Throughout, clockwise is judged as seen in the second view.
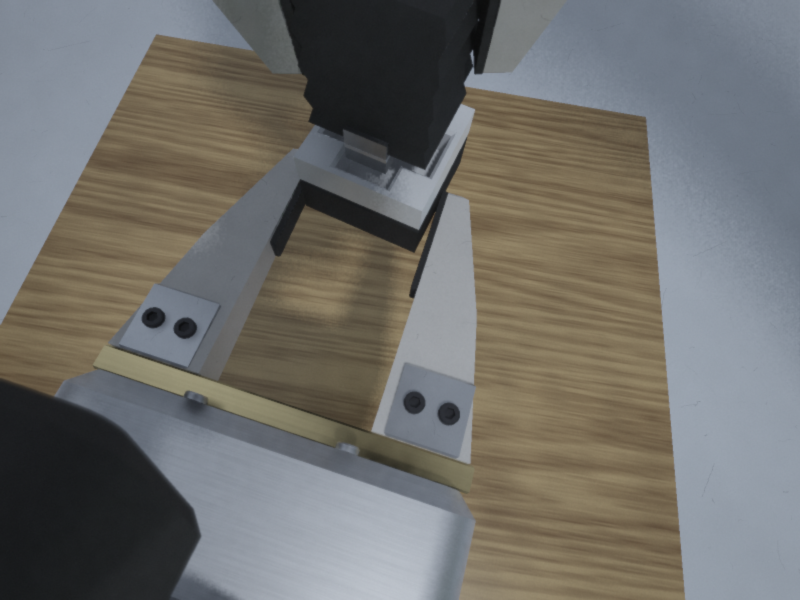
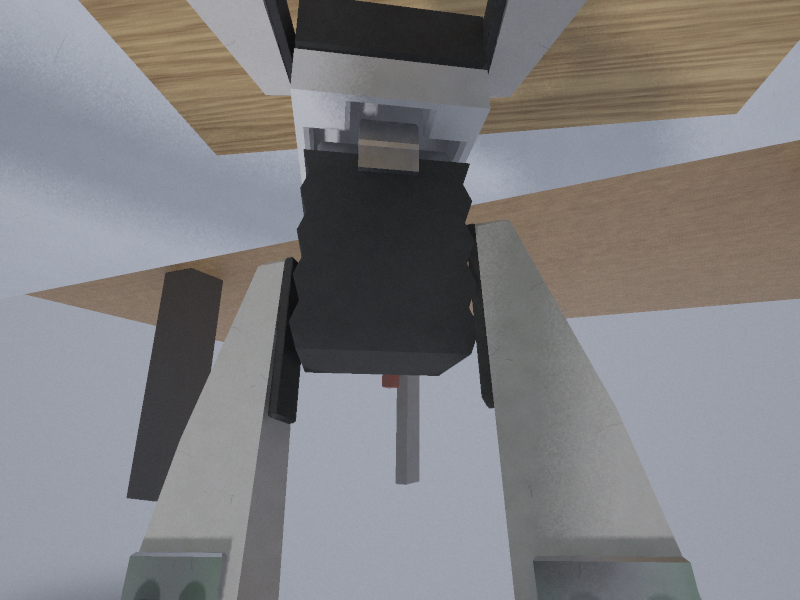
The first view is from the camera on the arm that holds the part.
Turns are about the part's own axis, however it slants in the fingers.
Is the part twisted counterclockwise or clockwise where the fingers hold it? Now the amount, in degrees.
24° clockwise
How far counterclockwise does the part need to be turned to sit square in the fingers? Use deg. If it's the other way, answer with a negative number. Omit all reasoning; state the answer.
+24
